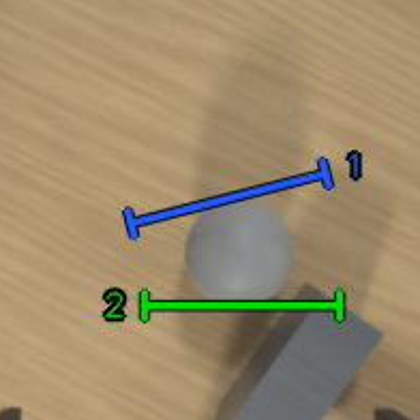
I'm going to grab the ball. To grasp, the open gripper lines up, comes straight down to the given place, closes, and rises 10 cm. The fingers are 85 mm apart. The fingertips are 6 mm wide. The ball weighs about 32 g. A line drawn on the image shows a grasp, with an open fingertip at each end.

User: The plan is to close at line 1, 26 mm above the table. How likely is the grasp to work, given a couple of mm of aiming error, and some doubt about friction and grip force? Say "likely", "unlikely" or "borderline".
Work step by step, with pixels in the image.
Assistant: Open fingertips: (130, 223) and (325, 173)
Way in: clear.
The fingers overlap it by 7 mm from their tips.
They meet a corner or a slope.
That's too steep for friction to hold.
Answer: unlikely
